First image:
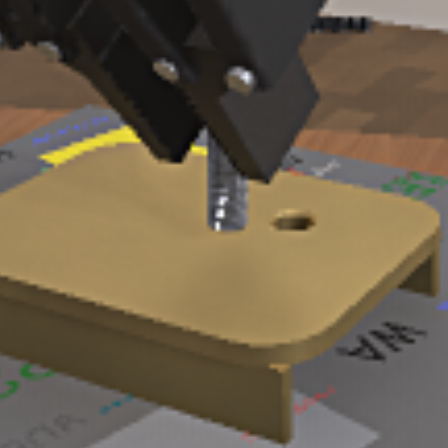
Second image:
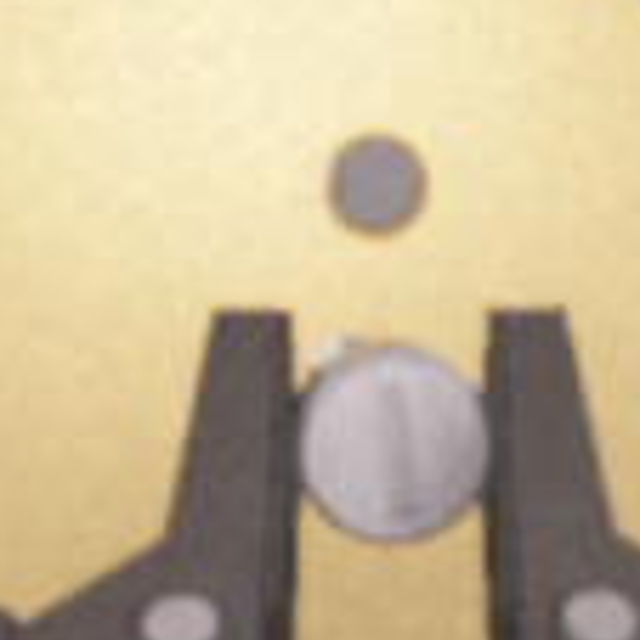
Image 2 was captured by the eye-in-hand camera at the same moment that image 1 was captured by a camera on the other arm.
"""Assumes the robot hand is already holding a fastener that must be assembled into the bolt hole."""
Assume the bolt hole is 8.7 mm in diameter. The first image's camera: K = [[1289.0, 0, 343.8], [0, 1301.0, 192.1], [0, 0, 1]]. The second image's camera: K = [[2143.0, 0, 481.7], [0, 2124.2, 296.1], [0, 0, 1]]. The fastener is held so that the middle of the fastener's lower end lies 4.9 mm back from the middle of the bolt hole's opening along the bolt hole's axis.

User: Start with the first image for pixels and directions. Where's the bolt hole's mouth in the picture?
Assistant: (292, 220)
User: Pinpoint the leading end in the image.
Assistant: (227, 224)
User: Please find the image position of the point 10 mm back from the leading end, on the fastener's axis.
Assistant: (227, 177)
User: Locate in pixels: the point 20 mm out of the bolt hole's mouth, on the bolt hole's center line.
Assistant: (290, 128)
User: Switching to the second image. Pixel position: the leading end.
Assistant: (348, 376)
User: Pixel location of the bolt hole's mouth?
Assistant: (375, 186)
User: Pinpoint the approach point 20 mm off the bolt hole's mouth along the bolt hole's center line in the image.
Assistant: (389, 203)
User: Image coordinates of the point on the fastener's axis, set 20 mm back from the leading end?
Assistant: (374, 416)
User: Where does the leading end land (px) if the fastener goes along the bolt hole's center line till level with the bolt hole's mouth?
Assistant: (346, 368)
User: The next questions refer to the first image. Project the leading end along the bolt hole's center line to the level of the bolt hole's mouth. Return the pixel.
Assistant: (228, 247)
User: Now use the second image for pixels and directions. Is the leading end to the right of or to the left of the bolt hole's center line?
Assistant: Left
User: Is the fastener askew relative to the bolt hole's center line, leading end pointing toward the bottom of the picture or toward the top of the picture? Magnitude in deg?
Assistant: 0 degrees
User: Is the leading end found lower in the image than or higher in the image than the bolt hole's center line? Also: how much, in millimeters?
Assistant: 17.0 mm lower
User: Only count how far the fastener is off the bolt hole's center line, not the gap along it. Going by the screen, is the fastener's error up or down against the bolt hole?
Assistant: The error is down on the screen.
